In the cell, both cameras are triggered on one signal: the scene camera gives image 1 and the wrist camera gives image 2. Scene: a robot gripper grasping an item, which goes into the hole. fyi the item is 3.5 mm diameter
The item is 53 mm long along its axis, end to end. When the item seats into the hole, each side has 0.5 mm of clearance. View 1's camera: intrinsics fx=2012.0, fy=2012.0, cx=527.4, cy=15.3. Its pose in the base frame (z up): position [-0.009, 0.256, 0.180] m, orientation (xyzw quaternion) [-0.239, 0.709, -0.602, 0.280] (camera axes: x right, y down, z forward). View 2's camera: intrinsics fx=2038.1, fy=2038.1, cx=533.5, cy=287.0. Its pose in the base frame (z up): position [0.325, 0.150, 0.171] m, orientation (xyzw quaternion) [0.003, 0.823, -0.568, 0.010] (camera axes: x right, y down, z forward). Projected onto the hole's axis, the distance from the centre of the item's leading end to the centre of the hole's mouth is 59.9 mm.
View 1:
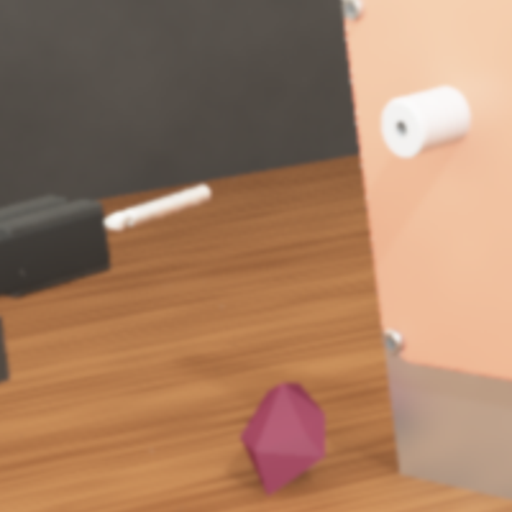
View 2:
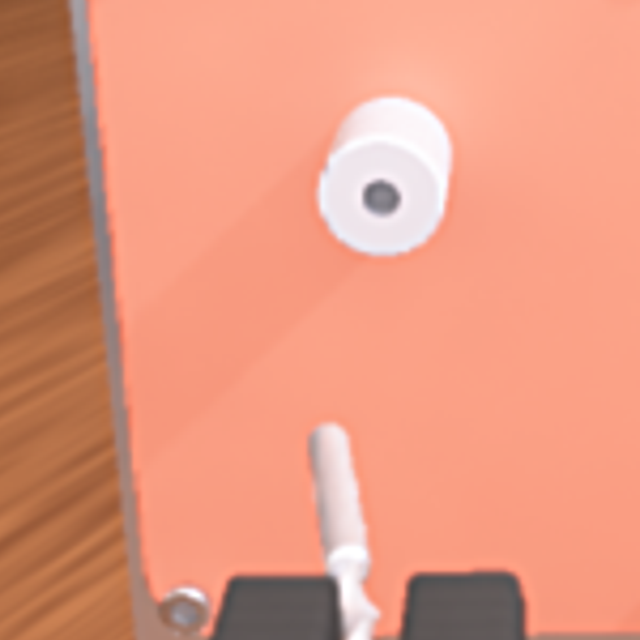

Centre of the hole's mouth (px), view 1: (401, 129)
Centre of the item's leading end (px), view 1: (205, 193)
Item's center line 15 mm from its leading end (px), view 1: (157, 209)
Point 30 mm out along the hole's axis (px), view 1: (307, 155)
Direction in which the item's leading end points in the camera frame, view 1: [0.54, -0.15, 0.82]
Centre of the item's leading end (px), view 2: (326, 441)
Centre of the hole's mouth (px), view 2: (381, 198)
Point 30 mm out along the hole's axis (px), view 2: (357, 293)
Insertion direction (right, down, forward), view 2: [0.01, -0.35, 0.94]
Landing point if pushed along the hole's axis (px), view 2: (381, 215)
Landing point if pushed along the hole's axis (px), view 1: (402, 137)
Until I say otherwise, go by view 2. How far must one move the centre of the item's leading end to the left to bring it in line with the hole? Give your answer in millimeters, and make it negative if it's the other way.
+0.5
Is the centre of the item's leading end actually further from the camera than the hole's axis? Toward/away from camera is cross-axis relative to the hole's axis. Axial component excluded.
Yes
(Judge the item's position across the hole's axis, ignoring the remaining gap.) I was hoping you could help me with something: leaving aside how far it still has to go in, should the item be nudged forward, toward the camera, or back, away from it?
forward
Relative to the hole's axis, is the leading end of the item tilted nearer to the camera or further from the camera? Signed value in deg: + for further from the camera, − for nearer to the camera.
+3.0
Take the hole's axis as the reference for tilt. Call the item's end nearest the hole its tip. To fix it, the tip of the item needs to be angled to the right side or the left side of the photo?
It needs to be angled to the right side.
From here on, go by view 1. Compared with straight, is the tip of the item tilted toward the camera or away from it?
The tip is tilted 9.5° away from the camera.
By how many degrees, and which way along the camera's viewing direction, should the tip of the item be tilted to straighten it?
9.5° toward the camera
